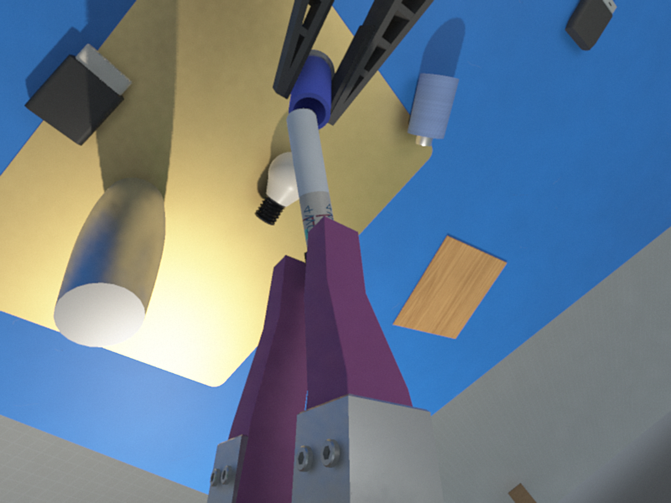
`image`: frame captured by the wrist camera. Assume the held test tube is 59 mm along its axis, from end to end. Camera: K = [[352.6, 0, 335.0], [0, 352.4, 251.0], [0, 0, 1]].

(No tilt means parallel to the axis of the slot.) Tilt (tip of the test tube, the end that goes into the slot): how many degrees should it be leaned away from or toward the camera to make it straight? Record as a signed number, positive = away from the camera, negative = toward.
29°
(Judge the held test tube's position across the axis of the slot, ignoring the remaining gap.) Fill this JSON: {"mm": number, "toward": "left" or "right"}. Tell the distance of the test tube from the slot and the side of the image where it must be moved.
{"mm": 3, "toward": "right"}
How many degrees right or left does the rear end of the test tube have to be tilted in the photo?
14° left.
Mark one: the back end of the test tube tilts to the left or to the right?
right
